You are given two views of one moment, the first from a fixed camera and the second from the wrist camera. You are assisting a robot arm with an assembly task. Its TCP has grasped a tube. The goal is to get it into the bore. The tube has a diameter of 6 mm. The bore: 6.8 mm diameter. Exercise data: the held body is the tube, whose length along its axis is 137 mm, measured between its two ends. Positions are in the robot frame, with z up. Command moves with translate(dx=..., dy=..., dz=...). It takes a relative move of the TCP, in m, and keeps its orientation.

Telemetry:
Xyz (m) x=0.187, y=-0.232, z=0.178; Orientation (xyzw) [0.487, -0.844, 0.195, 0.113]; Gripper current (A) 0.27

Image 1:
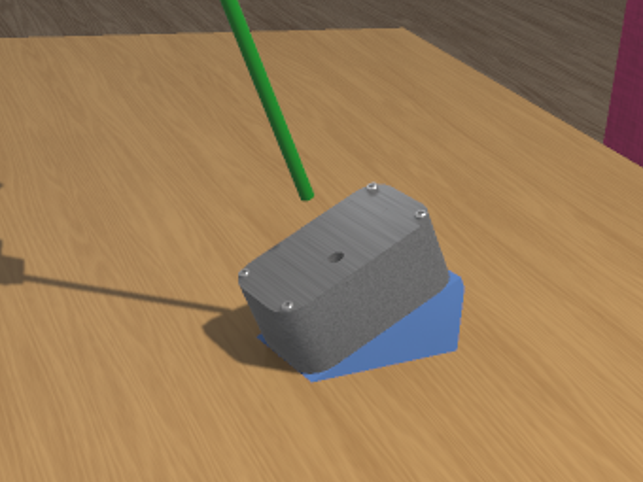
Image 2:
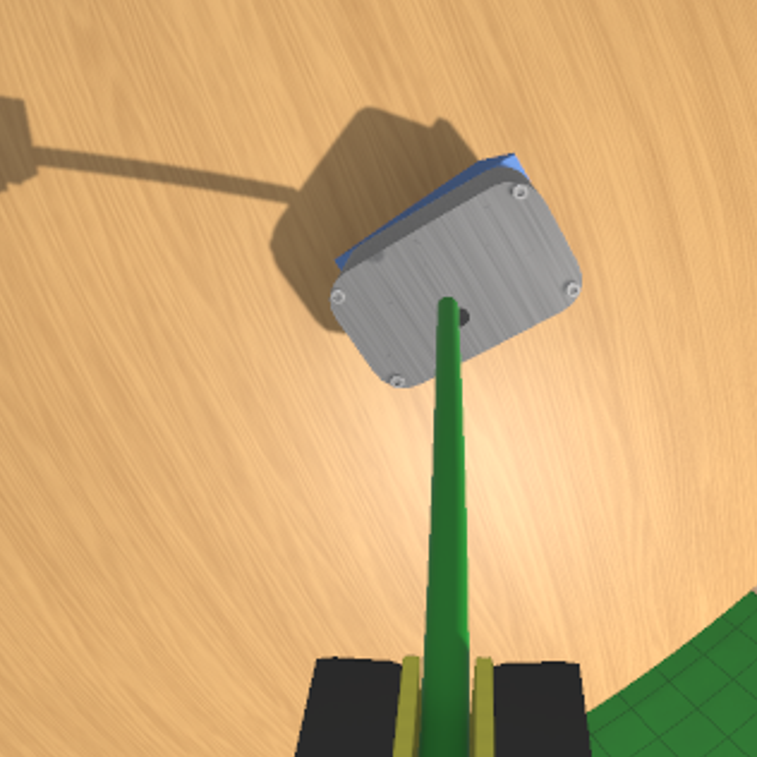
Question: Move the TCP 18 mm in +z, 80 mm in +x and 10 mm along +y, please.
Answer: translate(dx=0.080, dy=0.010, dz=0.018)
